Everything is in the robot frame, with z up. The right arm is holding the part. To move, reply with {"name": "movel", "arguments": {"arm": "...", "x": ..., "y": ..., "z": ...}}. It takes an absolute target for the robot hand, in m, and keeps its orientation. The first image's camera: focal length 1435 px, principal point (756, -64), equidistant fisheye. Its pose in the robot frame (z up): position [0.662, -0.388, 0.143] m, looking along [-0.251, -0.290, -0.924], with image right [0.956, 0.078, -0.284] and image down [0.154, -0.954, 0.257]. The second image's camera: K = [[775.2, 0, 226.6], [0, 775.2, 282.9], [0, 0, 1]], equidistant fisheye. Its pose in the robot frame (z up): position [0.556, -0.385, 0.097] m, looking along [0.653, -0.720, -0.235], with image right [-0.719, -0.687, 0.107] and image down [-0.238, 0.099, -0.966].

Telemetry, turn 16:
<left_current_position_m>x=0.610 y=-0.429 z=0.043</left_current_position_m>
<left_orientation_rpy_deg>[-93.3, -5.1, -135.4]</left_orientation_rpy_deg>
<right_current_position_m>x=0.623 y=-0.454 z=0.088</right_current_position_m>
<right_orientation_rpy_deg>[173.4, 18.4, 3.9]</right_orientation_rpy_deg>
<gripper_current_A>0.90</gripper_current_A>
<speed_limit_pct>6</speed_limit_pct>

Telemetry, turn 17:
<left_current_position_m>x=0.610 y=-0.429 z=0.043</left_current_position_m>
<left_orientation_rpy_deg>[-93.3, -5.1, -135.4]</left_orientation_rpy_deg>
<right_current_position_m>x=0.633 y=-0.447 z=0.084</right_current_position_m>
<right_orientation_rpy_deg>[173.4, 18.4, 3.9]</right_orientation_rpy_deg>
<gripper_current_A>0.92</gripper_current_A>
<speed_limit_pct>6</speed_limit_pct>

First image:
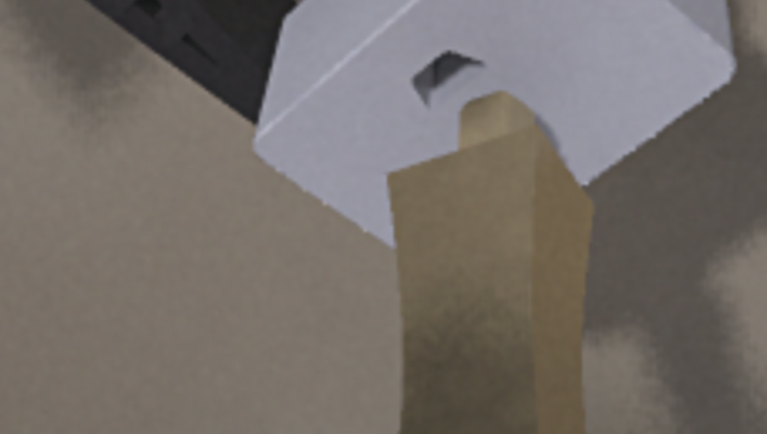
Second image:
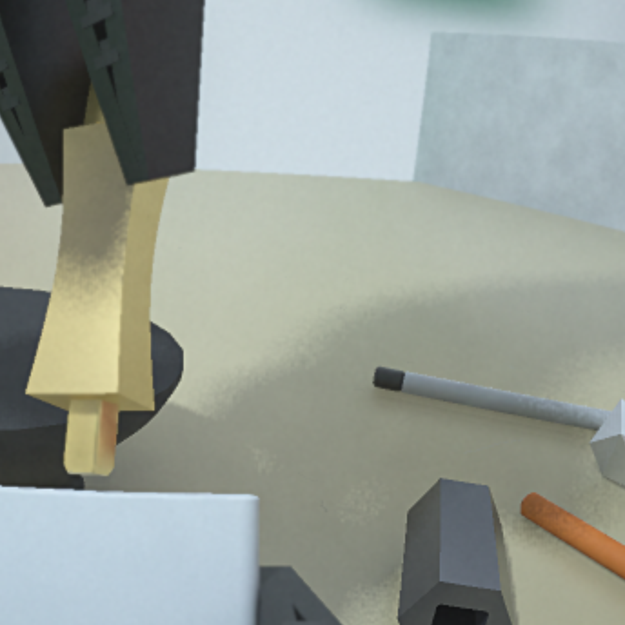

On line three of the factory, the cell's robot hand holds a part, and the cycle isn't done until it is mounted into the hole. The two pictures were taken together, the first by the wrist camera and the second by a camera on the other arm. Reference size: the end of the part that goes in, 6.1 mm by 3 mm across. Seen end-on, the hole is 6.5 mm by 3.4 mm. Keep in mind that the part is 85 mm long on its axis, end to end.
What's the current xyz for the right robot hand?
x=0.633 y=-0.447 z=0.084
